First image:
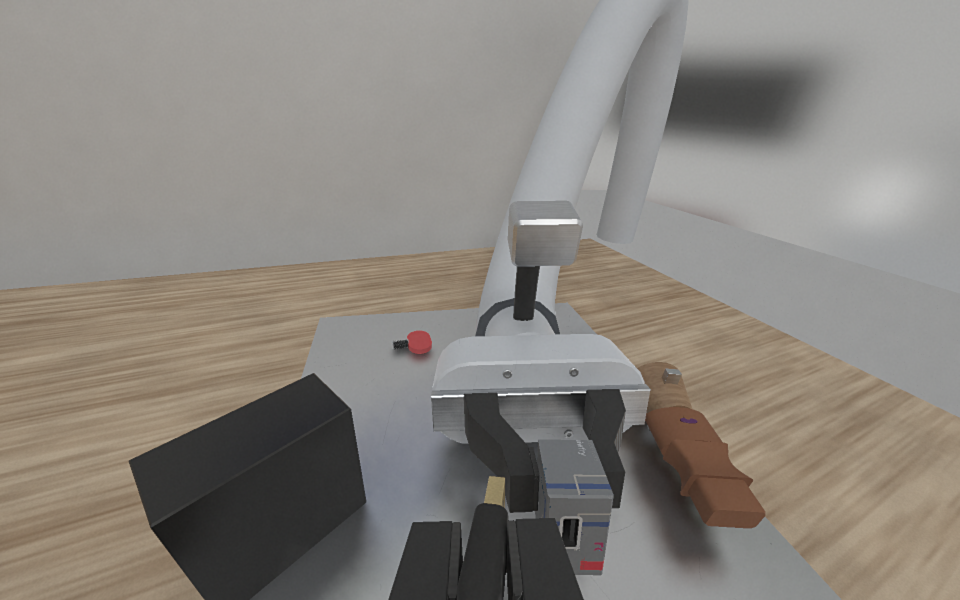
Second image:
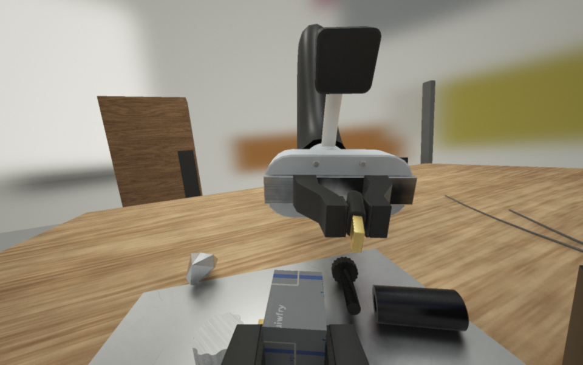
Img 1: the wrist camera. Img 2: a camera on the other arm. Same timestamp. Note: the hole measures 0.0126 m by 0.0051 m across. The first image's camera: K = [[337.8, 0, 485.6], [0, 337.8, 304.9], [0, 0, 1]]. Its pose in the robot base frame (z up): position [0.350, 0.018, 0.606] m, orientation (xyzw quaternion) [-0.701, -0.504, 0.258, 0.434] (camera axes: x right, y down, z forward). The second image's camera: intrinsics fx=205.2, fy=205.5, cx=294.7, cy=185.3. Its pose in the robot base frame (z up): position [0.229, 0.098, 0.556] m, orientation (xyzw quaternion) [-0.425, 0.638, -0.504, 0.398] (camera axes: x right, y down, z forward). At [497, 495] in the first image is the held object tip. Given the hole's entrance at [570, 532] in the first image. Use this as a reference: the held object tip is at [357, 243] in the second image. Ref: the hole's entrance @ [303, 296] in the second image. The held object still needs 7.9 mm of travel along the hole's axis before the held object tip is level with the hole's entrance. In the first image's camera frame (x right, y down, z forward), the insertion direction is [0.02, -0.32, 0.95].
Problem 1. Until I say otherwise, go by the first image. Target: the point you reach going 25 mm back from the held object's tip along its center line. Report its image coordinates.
[483, 582]
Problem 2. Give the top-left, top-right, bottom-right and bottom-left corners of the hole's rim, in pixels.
[563, 518], [579, 518], [576, 546], [560, 546]
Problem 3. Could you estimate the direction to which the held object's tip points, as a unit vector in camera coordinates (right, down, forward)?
[0.14, -0.17, 0.98]
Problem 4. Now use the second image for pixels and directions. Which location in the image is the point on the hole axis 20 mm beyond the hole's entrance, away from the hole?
[304, 265]
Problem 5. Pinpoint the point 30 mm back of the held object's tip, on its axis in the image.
[353, 204]
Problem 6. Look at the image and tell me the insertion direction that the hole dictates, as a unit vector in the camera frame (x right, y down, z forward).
[-0.06, 0.35, -0.93]
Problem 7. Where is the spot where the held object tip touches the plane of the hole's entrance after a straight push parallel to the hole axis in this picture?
[362, 255]
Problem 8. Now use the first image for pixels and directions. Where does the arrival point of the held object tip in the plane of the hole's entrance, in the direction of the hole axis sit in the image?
[496, 473]
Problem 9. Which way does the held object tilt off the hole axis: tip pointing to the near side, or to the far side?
Far side
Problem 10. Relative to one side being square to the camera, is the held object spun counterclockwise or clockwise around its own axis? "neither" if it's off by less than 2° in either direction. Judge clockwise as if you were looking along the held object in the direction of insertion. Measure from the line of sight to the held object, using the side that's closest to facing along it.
Counterclockwise
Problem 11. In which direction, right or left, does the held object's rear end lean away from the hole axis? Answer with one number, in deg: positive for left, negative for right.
+6
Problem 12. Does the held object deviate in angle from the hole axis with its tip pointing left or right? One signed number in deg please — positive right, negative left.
+6
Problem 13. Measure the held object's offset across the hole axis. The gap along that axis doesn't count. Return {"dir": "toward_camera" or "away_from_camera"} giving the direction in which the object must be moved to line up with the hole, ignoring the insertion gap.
{"dir": "away_from_camera"}
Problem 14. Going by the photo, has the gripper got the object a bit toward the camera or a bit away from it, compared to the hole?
A bit toward the camera, 27 mm.
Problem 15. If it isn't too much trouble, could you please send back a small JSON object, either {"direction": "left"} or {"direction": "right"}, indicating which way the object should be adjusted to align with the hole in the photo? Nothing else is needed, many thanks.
{"direction": "right"}
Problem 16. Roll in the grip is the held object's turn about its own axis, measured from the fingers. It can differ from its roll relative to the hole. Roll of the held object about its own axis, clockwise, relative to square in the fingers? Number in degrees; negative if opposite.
+1
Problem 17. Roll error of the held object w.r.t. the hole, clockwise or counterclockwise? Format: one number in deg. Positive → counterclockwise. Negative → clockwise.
0
